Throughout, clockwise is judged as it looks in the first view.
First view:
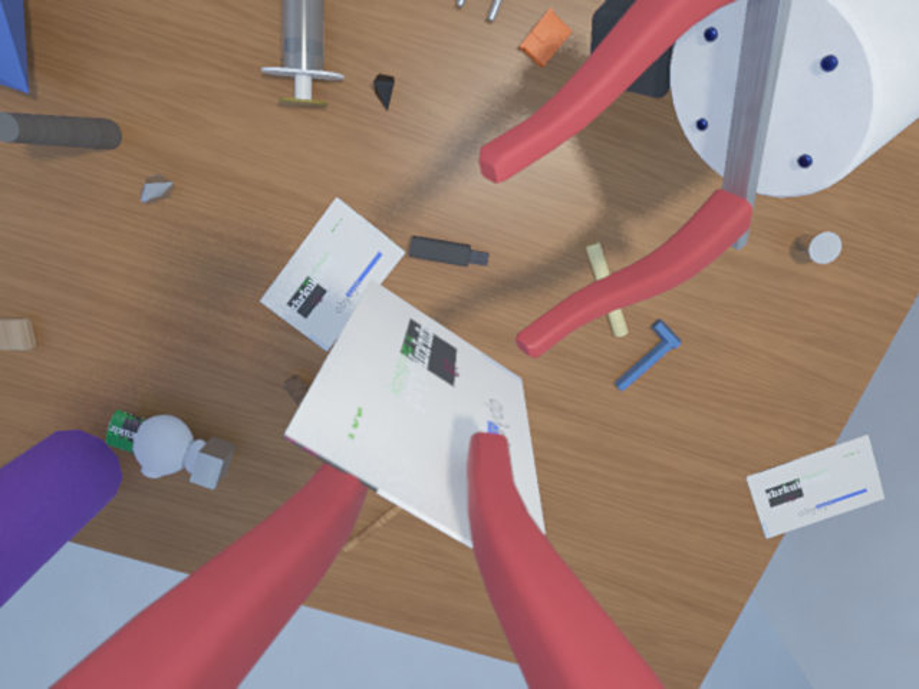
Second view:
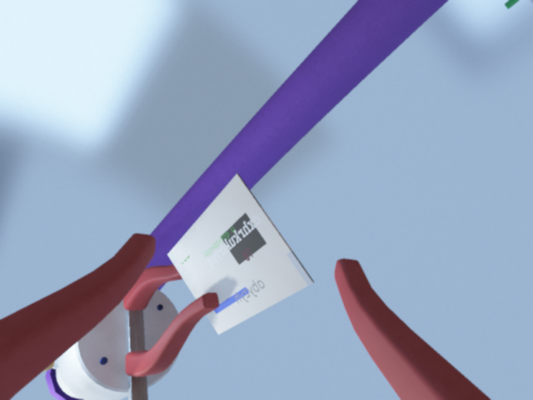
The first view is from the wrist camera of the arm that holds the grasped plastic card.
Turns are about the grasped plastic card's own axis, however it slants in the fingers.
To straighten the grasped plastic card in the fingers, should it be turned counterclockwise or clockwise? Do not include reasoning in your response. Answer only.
Counterclockwise
